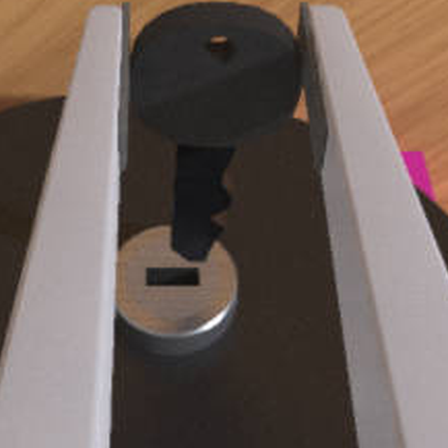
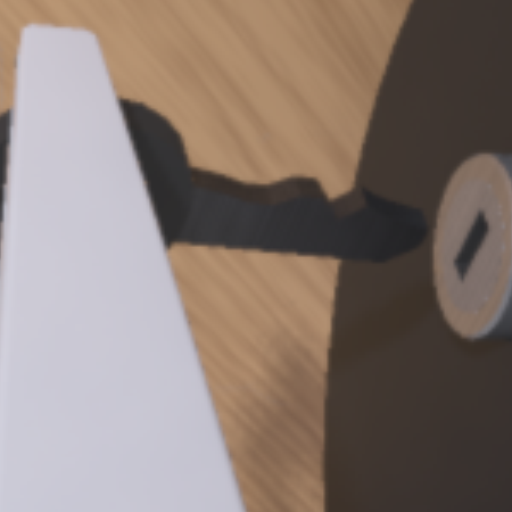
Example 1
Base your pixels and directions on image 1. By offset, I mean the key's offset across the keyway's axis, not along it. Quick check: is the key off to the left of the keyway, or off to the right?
It's off to the right.
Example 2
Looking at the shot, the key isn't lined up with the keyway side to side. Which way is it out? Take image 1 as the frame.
Right
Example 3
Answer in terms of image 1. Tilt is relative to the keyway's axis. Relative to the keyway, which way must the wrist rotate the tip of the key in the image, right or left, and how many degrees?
Right, 2.3 degrees
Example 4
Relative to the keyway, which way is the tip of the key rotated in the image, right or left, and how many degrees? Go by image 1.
Left, 2.3 degrees
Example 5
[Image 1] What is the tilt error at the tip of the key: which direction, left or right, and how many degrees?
Left, 2.3°
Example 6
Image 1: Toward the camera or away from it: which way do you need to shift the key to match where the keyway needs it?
Away
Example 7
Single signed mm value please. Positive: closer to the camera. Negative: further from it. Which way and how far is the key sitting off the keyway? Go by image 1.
1.2
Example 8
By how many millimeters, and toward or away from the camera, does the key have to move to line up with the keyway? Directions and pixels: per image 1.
1.2 mm away from the camera.
